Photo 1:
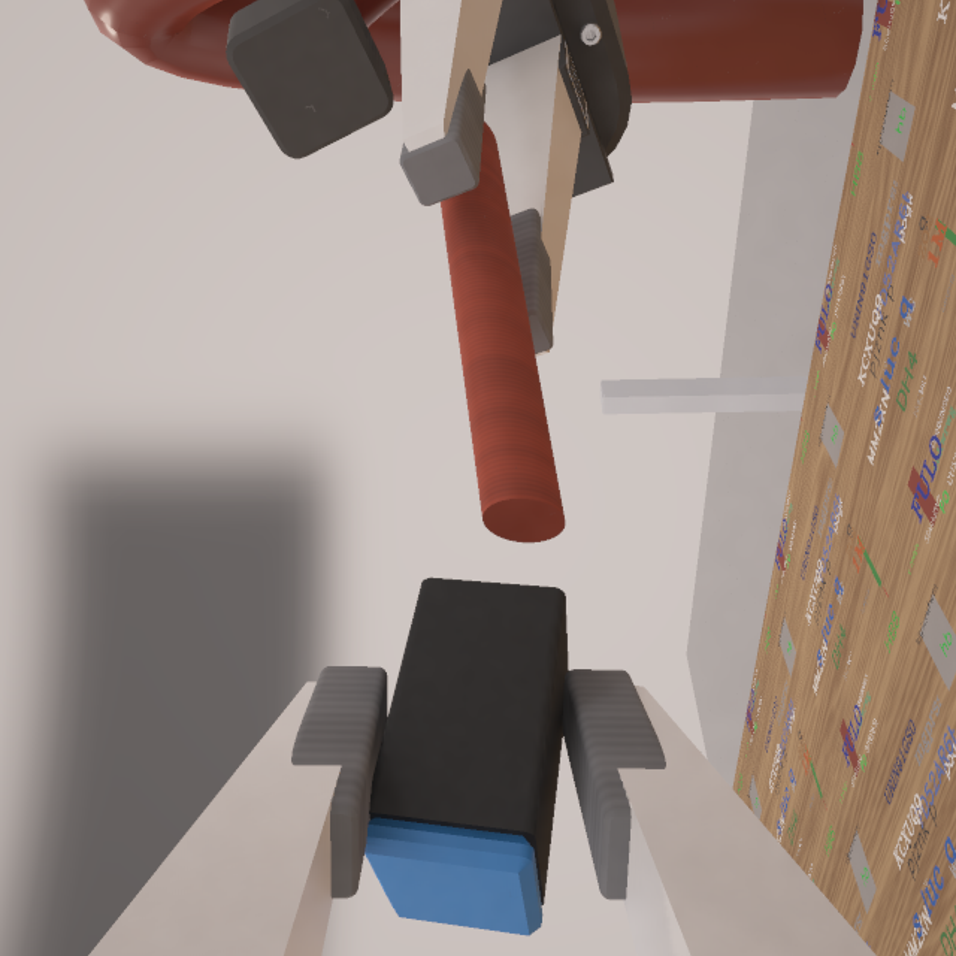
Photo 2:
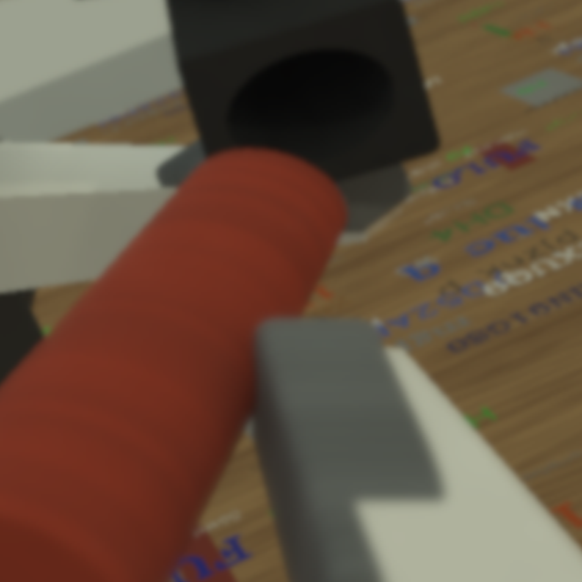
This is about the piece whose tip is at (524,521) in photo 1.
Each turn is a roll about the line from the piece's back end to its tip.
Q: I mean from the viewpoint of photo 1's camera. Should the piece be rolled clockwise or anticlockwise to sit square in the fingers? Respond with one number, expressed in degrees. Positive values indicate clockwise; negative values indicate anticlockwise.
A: +8
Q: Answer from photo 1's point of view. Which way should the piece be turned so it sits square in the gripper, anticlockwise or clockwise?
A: clockwise
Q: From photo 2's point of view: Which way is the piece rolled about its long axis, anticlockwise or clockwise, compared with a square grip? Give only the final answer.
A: clockwise
